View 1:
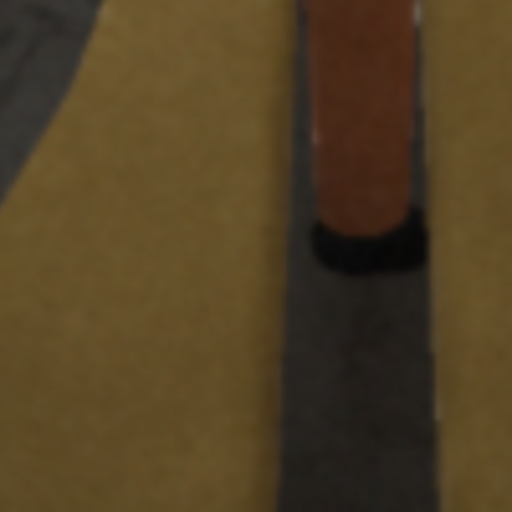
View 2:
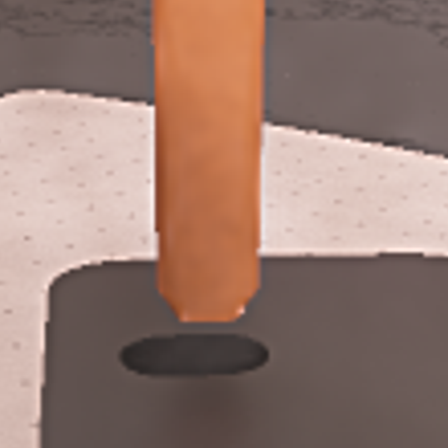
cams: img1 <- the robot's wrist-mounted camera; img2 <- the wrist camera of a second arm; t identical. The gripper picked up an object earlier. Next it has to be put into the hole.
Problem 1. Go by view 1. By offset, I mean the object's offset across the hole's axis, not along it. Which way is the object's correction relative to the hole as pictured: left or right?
Right
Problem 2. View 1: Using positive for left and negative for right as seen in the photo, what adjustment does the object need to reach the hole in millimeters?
-2 mm
